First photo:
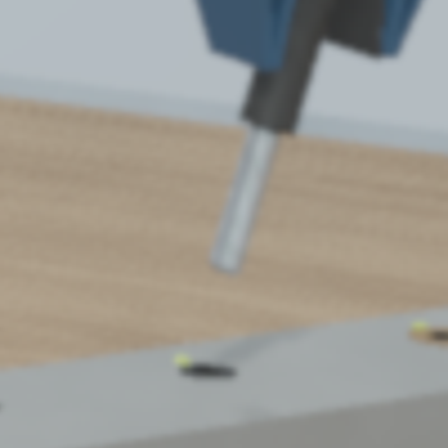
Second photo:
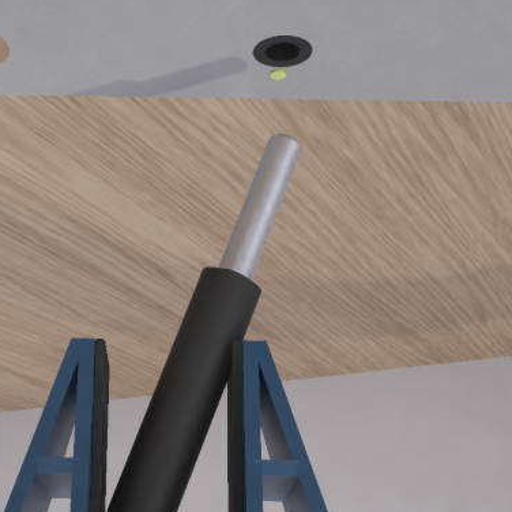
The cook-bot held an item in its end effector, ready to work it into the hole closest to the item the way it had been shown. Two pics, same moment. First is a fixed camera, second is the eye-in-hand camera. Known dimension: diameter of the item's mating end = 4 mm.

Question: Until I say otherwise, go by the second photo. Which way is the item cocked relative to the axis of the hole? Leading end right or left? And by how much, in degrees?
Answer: Right, 21°

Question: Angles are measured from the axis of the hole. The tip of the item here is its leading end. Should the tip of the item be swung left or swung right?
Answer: It should be swung left.

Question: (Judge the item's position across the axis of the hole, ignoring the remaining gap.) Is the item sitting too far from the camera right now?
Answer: No

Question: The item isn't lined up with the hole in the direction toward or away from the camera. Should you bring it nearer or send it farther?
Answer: Farther

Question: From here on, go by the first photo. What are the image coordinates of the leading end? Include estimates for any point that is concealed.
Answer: x=223, y=272

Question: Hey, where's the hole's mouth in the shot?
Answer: x=207, y=371

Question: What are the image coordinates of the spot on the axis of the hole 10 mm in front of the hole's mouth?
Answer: x=211, y=289

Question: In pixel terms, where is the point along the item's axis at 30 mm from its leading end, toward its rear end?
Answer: x=295, y=31

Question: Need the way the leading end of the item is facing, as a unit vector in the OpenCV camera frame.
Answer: [-0.30, 0.94, -0.13]

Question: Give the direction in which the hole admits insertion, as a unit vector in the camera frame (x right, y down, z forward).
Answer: [-0.03, 0.99, 0.10]

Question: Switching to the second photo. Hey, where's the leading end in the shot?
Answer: x=287, y=140

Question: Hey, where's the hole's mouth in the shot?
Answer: x=282, y=51

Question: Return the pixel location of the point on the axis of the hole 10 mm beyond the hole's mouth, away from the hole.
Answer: x=283, y=128

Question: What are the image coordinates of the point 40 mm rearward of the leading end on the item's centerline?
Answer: x=159, y=465

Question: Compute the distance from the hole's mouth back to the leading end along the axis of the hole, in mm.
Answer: 13 mm

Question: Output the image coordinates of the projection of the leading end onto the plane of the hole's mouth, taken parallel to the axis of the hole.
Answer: x=285, y=41

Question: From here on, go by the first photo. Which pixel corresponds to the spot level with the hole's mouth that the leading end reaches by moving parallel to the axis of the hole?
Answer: x=218, y=376

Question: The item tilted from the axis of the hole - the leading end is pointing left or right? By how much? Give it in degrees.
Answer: Left, 14°
